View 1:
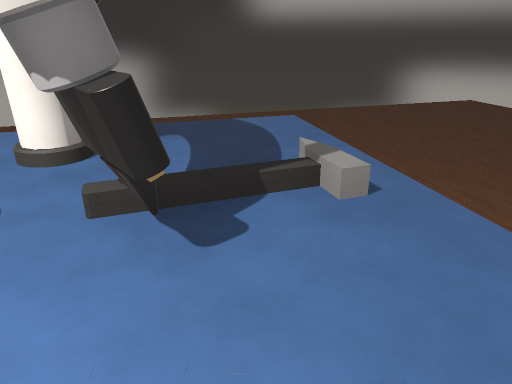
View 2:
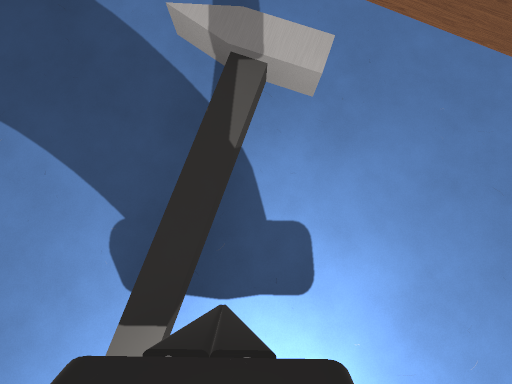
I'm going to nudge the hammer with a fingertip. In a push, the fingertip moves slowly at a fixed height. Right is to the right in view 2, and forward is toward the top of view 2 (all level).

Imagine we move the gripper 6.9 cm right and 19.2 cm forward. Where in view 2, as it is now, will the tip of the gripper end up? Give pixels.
(317, 41)

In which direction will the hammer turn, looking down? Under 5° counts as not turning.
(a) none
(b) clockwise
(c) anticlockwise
c

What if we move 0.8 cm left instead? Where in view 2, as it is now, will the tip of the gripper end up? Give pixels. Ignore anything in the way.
(209, 307)

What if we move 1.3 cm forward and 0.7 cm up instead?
(222, 288)

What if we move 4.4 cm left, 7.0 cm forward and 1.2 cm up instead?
(155, 197)

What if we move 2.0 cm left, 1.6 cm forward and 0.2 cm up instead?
(192, 282)

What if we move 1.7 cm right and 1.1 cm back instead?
(249, 325)
